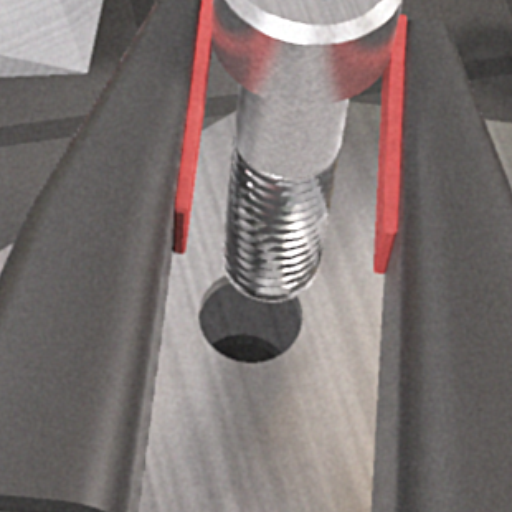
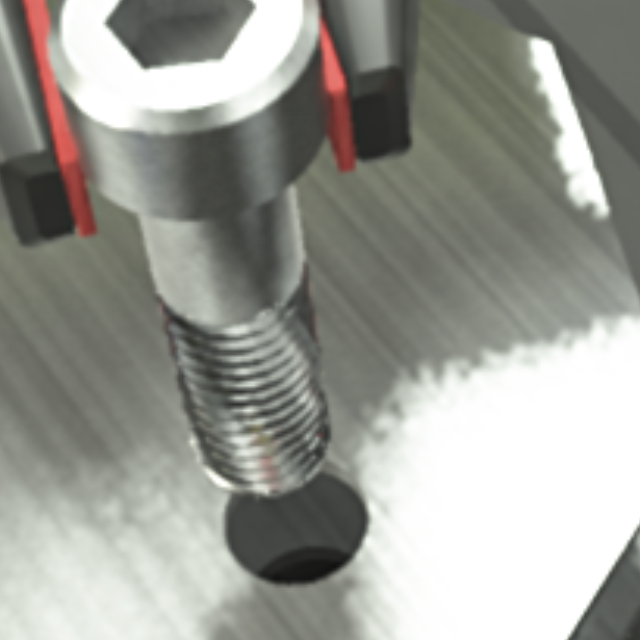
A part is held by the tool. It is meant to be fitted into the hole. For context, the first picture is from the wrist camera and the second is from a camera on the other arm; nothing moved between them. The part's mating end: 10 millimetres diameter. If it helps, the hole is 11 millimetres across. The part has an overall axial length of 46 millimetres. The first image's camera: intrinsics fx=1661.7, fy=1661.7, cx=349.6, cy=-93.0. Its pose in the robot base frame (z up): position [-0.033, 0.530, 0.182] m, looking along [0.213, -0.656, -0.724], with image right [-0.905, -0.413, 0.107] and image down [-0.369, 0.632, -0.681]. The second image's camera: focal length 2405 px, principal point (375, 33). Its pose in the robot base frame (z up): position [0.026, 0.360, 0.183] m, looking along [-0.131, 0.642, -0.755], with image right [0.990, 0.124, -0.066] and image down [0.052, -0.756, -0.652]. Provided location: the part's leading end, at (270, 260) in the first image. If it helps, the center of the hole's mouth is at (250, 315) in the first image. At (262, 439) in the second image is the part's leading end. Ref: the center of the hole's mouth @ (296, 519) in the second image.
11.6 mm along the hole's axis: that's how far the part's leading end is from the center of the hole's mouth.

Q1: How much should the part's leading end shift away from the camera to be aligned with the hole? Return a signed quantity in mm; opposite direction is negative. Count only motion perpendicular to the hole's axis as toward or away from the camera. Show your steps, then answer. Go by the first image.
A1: The first image: tip at (270, 260), hole at (250, 315)
The second image: tip at (262, 439), hole at (296, 519)
Let g be the gap along the axis, d the offset away from the first image's camera, and s the offset to the right in the first image
s ≈ 1.3 mm
In the first image it looks 5.5 mm out along the axis: 0.49 g + 0.87 d - 0.01 s = 5.5
In the second image it looks 5.9 mm out along the axis: 0.5 g - 0.87 d - 0.04 s = 5.9
Solving: g = 11.6 mm, d = -0.2 mm
Final answer: +0.2
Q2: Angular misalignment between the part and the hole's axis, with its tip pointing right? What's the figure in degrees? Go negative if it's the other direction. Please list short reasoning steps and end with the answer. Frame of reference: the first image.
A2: Tip at (270, 260)
30 mm back along its center line: (295, 78)
If it were straight, that would be at (295, 78)
The difference has a component of 0.0 px right
At about 11.53 px/mm, that's 0.0 / 11.53 = 0.0 mm
Its rear end leans asin(0.0 / 30) = 0° that way
Final answer: 0
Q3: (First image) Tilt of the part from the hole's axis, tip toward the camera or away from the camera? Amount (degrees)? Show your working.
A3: If it were straight, the part would be seen about 31° from end-on
It's seen about 31° from end-on
Its rear end leans 31 - 31 = 0°
Final answer: 0°
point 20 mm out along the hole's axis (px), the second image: (269, 372)
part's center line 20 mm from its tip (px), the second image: (231, 275)
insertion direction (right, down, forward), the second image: [0.07, 0.65, 0.76]
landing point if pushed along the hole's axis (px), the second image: (278, 521)
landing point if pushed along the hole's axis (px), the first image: (262, 318)
